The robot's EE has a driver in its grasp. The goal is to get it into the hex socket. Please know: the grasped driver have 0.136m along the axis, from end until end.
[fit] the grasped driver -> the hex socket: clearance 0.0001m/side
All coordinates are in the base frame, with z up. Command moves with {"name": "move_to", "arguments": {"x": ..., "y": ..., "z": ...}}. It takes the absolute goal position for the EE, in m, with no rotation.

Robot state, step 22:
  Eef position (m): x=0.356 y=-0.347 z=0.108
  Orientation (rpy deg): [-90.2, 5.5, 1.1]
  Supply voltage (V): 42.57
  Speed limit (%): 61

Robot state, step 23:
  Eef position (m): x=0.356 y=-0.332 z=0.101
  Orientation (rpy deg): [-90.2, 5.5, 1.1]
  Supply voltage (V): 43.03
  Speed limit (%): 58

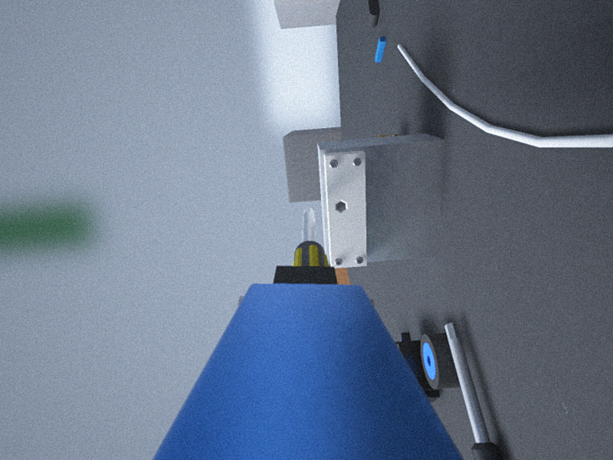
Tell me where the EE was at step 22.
x=0.356 y=-0.347 z=0.108
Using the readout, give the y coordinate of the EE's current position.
-0.332
